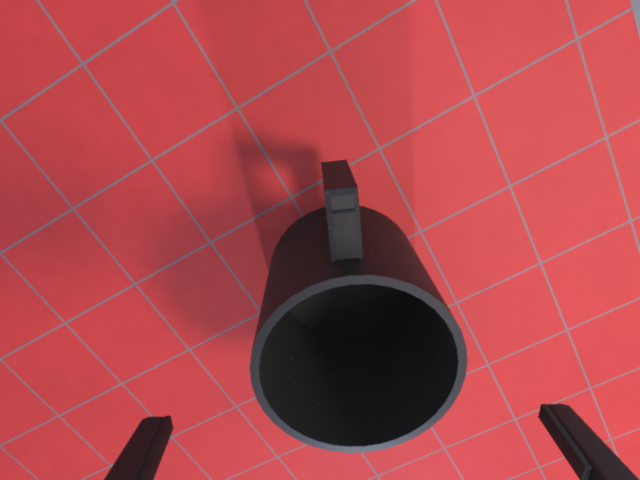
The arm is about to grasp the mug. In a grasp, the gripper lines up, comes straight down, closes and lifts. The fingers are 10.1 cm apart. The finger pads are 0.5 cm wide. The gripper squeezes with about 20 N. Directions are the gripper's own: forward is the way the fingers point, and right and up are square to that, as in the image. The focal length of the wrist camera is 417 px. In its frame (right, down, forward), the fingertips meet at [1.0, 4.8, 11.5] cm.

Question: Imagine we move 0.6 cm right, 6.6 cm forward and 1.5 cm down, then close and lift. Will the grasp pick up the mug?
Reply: Yes.

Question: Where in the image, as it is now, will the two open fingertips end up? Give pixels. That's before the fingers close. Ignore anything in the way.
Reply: [239, 329] and [470, 322]

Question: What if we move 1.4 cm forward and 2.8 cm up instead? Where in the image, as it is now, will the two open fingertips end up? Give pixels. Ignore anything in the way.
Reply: [173, 304] and [530, 293]

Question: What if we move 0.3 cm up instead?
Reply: [170, 412] and [540, 401]

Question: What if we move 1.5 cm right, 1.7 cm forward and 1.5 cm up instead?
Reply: [231, 336] and [567, 326]

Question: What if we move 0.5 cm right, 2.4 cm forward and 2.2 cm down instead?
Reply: [217, 414] and [506, 405]
